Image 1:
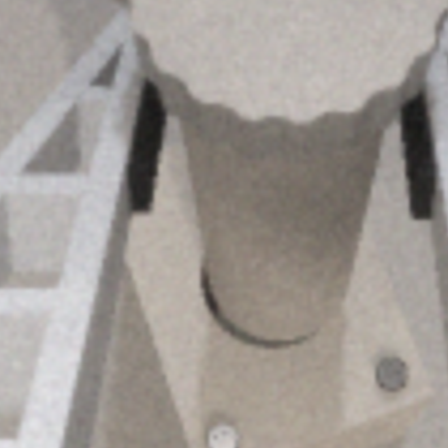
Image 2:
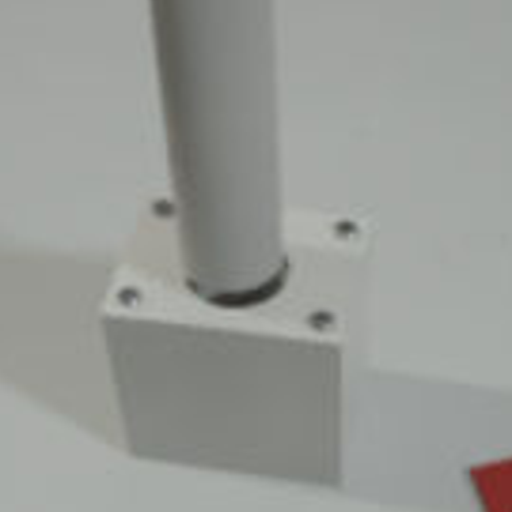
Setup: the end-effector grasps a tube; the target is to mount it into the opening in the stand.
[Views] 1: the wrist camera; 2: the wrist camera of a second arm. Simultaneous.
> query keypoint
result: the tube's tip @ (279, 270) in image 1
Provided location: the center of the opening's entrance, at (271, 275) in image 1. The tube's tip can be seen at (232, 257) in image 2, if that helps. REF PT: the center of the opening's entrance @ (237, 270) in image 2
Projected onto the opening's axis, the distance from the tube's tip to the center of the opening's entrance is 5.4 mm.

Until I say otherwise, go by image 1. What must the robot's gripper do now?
Shift the tube 1 mm left. Then guide it straight in.

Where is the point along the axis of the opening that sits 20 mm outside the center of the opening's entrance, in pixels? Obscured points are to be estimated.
(271, 247)

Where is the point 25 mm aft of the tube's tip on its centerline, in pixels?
(280, 232)

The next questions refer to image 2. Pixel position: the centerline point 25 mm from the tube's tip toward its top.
(225, 178)

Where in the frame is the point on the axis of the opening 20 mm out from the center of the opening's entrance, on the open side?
(232, 209)

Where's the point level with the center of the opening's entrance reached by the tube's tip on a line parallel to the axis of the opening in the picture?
(233, 273)

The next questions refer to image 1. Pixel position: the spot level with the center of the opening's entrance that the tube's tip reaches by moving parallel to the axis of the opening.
(279, 277)
